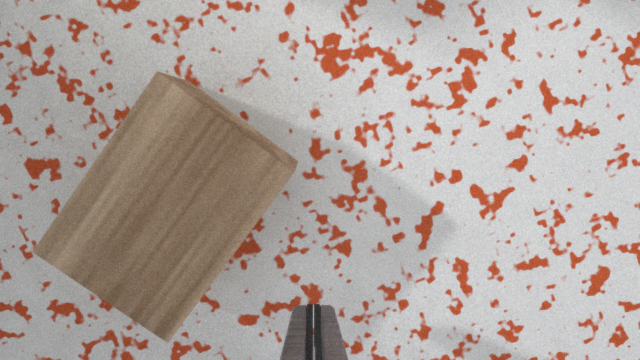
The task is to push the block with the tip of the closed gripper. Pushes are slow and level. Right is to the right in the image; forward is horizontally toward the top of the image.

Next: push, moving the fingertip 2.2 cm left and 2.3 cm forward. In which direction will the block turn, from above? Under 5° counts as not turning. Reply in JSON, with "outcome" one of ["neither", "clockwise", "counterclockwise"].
{"outcome": "counterclockwise"}

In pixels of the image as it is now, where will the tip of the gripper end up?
(221, 218)
